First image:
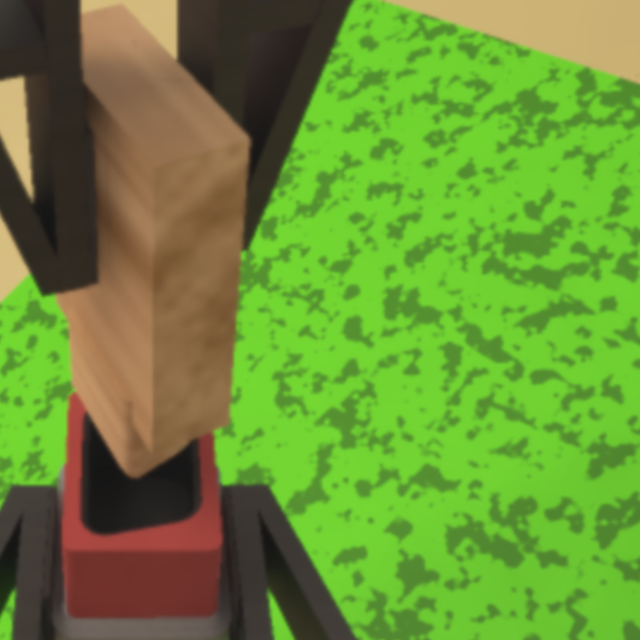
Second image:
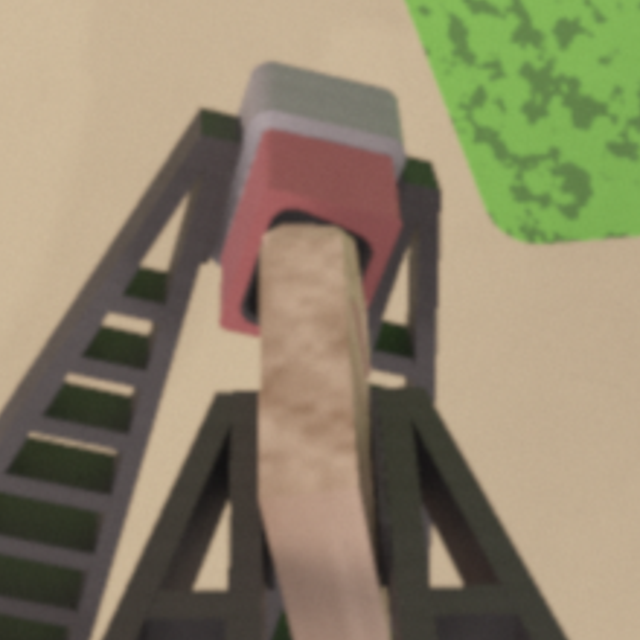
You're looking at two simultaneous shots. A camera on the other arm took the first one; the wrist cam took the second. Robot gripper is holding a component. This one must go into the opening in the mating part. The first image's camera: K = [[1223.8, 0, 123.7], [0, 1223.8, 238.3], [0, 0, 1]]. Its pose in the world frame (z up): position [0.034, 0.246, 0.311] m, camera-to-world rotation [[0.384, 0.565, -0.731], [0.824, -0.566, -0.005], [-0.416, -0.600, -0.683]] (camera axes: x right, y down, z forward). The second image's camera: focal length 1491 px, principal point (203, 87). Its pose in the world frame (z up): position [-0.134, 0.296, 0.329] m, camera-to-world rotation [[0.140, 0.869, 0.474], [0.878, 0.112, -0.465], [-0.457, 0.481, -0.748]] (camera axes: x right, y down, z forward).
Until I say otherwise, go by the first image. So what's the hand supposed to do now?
Roll the component 25° clockwise, as seen from its rear end. Shift the component 3 mm closer to the camera. Then slide it straight in.
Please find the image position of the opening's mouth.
(140, 465)
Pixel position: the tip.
(138, 431)
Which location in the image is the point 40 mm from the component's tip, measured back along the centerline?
(136, 96)
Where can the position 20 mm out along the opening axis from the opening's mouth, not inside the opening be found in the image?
(140, 320)
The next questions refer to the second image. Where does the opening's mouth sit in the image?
(307, 275)
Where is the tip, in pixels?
(314, 260)
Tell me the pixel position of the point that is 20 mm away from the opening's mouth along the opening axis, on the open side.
(312, 410)
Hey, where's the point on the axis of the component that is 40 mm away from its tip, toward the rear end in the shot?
(328, 568)
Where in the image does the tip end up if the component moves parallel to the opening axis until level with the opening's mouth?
(314, 252)
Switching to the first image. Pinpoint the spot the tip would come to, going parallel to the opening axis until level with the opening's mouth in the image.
(138, 440)
